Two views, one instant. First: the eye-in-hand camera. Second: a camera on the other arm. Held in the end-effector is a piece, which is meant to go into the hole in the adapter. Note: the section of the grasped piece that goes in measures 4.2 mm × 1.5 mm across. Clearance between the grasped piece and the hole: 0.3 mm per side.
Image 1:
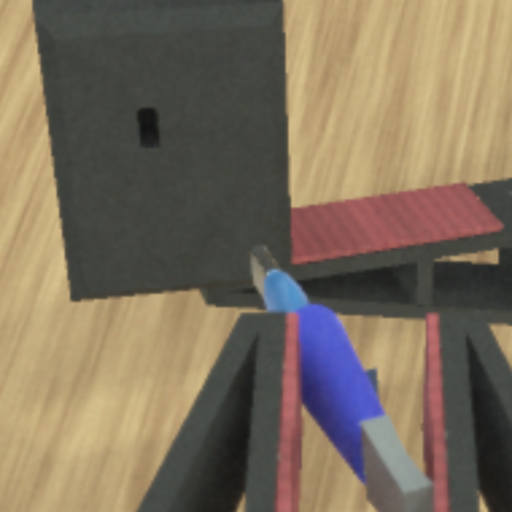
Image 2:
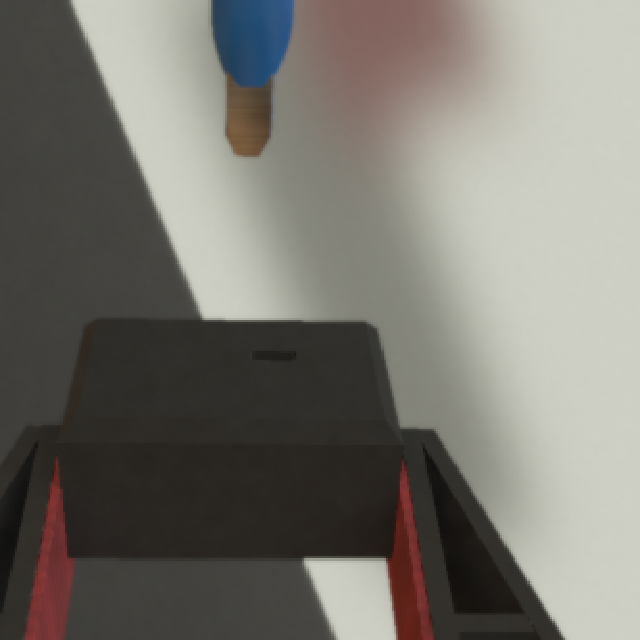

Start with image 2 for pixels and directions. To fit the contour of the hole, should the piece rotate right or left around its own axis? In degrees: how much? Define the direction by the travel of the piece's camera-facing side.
4 degrees left
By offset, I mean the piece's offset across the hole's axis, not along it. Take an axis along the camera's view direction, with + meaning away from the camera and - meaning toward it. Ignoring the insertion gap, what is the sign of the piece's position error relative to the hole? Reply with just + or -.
-
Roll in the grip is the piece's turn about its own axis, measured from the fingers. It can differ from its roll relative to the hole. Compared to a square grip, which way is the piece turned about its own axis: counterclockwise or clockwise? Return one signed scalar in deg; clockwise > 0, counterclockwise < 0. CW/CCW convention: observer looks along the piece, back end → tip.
-4
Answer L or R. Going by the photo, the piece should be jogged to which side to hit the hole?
R
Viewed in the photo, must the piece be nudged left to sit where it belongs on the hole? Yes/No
No
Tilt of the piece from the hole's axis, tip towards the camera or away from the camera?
away
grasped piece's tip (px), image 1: (254, 255)
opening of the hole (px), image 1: (148, 129)
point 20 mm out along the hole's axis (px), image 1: (167, 212)
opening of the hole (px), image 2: (273, 355)
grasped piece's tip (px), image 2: (247, 154)
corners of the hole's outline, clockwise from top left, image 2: (251, 350), (295, 351), (296, 360), (252, 359)
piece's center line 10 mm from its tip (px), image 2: (251, 44)
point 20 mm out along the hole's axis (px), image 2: (278, 174)
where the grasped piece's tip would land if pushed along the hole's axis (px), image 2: (244, 389)
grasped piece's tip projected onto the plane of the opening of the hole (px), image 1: (221, 151)
